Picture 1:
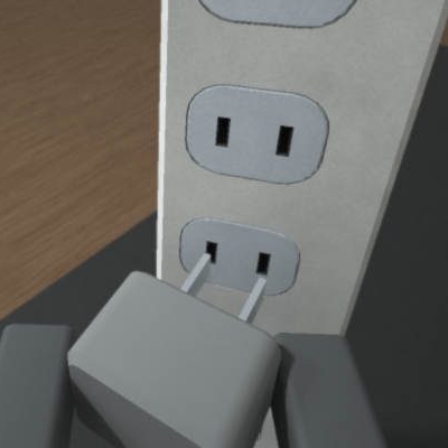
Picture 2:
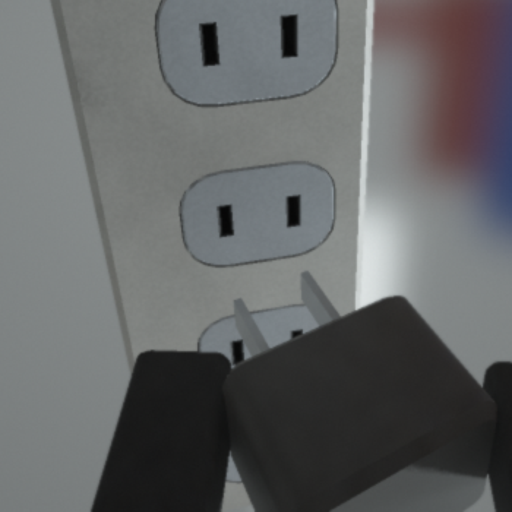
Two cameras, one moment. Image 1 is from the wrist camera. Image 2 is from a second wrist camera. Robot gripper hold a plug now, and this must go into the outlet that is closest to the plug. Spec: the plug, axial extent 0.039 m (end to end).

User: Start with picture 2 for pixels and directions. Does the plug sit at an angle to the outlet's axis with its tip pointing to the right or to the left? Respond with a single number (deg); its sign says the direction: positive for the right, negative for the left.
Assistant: -16

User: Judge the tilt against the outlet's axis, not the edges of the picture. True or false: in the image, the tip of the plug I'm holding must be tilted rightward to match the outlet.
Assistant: True

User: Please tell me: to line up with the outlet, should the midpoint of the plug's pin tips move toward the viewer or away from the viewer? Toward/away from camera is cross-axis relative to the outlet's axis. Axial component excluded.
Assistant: toward

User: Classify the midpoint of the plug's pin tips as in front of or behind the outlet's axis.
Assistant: behind
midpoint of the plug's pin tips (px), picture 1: (234, 274)
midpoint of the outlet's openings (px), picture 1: (236, 258)
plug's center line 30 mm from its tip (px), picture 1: (167, 390)
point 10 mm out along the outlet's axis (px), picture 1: (231, 290)
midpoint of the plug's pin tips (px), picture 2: (271, 296)
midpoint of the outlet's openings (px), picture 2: (259, 216)
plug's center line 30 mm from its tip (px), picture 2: (364, 446)
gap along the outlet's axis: 12.2 mm
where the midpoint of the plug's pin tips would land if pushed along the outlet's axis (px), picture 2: (261, 247)
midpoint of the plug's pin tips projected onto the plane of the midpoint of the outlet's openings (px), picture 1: (240, 235)

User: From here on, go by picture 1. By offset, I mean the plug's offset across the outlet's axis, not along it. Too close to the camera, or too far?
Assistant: Too close.

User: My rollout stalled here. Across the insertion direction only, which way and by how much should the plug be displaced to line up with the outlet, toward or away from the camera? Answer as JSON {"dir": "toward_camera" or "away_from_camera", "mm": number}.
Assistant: {"dir": "away_from_camera", "mm": 7.7}
